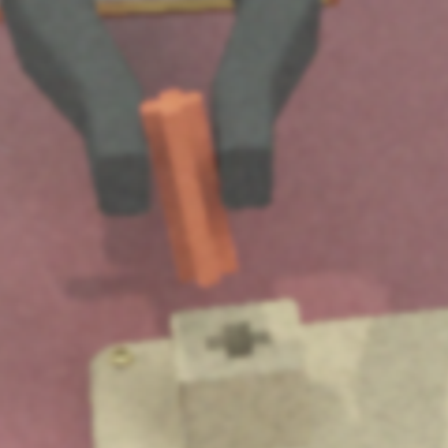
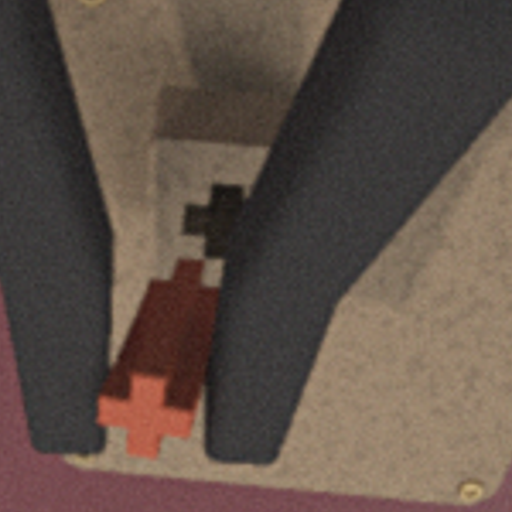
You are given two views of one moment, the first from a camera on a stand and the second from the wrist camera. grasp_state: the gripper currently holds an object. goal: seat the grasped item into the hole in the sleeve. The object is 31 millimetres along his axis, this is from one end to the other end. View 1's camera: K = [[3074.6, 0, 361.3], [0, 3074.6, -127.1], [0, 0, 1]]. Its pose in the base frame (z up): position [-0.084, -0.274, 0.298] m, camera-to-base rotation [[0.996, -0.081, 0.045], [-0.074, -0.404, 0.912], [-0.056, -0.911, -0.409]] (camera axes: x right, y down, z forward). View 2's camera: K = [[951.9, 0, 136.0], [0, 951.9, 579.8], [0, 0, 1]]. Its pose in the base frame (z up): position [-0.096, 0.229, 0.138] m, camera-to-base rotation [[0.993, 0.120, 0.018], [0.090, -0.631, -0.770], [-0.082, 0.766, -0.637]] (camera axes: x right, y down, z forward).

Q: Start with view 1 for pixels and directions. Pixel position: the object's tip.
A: x=208, y=274

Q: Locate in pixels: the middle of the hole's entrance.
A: x=237, y=340

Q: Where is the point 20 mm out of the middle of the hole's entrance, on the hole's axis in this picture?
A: x=229, y=236

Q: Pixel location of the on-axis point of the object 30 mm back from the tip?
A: x=171, y=104

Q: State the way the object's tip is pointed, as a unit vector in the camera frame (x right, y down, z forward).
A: [0.19, 0.95, 0.26]

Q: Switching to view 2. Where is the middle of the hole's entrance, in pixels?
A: x=223, y=223

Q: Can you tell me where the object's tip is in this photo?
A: x=188, y=294

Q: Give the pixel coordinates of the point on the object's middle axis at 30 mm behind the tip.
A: x=145, y=416

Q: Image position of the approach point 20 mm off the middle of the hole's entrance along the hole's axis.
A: x=219, y=310

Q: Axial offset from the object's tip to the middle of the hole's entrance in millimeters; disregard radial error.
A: 14.5 mm

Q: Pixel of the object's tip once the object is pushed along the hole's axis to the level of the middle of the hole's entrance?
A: x=193, y=233

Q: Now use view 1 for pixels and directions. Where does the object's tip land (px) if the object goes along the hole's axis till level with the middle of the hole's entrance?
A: x=215, y=348

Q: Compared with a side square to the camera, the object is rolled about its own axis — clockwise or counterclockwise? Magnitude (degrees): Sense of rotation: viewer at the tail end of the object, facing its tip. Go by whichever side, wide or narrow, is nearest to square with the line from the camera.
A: Can't tell exactly from this view: probably between 9 degrees clockwise and 19 degrees counterclockwise. I'd look again from closer, or from another side.

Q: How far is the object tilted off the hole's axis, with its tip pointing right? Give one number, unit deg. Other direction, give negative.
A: 7

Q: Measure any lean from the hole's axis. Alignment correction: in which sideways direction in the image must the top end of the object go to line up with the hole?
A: Right

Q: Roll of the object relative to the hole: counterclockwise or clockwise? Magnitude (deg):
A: 0 degrees

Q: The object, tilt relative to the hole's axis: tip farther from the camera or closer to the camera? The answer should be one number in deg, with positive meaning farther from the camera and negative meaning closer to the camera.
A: -9

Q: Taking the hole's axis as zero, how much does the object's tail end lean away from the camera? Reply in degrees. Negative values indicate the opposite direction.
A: 9

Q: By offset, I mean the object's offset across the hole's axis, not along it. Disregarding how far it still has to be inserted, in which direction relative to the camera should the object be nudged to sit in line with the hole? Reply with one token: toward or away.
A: away
